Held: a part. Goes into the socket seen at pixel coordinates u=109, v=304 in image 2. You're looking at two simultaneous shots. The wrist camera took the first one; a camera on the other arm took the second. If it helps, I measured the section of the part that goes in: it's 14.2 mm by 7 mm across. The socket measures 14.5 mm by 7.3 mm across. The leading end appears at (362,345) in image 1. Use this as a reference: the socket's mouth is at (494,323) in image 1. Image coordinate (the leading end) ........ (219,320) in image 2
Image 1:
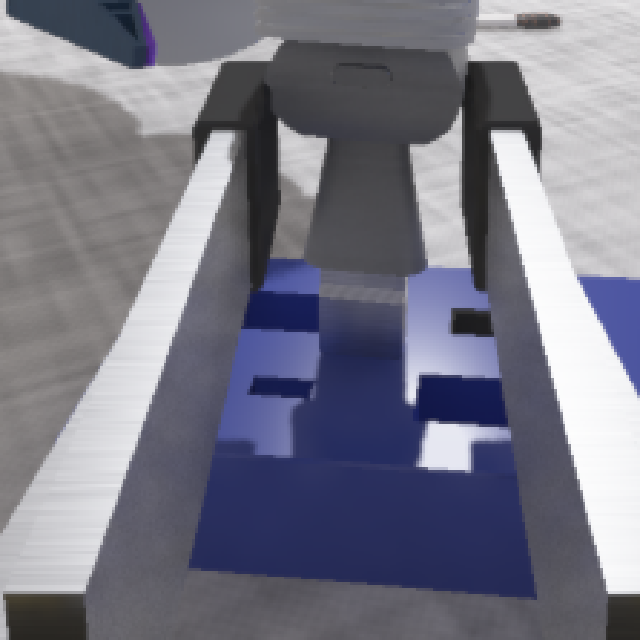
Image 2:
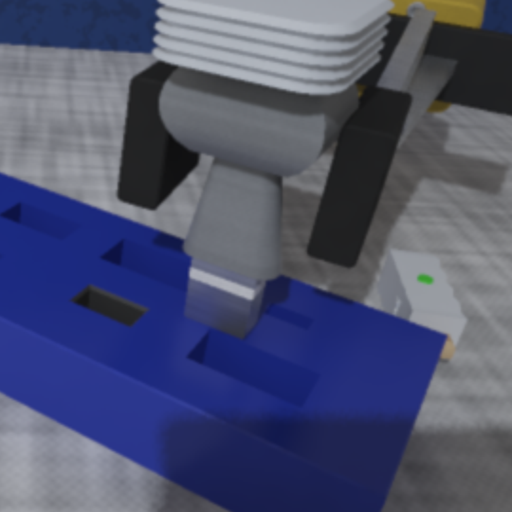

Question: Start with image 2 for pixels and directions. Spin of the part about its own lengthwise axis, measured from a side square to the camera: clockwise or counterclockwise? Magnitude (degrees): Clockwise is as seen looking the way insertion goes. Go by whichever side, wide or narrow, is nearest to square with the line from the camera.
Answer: Clockwise, 19°
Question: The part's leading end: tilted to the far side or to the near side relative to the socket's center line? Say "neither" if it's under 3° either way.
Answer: neither
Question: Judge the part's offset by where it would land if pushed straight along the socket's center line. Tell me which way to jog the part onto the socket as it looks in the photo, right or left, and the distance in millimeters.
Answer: Left, 24.5 millimeters
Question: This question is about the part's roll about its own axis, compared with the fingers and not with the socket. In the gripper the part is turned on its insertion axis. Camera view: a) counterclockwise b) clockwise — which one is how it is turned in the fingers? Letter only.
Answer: b
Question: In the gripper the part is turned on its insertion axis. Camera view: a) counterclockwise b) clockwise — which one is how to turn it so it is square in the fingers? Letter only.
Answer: a
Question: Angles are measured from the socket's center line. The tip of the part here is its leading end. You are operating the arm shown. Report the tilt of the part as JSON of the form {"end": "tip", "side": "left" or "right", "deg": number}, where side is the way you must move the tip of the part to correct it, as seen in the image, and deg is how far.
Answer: {"end": "tip", "side": "left", "deg": 2}
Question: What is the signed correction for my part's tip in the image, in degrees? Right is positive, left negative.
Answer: -2°
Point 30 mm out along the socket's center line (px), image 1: (498,167)
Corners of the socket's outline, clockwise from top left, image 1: (454,310), (534,314), (535,337), (452,332)
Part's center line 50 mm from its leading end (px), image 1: (370,66)
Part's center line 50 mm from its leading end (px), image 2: (259,99)
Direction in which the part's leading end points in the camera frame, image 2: [-0.04, 0.83, 0.56]
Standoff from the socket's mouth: 0.4 mm
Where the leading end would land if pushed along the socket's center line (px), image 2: (219,322)
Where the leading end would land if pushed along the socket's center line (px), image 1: (362,347)
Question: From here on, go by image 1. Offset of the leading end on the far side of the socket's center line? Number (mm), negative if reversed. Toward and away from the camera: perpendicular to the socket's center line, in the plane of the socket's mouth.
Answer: -8.3
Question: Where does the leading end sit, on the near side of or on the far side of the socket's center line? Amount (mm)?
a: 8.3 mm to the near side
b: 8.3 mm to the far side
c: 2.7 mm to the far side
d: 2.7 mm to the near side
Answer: a
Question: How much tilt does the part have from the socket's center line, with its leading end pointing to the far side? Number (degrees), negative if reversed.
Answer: -1
